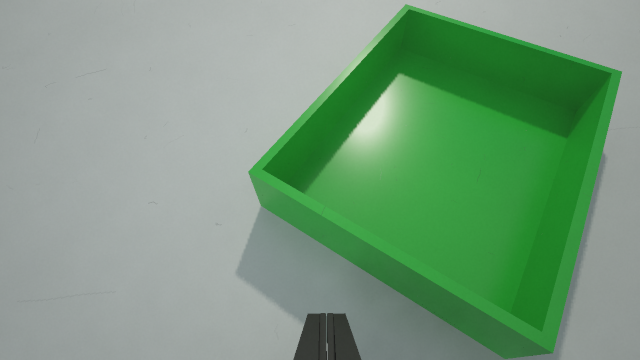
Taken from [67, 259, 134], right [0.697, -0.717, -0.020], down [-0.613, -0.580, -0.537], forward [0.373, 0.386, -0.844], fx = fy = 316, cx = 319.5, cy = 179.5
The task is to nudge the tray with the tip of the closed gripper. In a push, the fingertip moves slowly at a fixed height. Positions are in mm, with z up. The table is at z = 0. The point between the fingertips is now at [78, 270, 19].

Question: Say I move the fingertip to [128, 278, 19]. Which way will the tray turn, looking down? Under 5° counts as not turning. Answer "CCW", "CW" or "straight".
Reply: straight

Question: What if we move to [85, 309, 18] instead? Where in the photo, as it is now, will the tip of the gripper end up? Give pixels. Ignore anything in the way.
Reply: [266, 238]

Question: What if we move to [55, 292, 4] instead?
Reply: [241, 333]

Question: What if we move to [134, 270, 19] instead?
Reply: [422, 217]

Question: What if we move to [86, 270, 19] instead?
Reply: [342, 307]
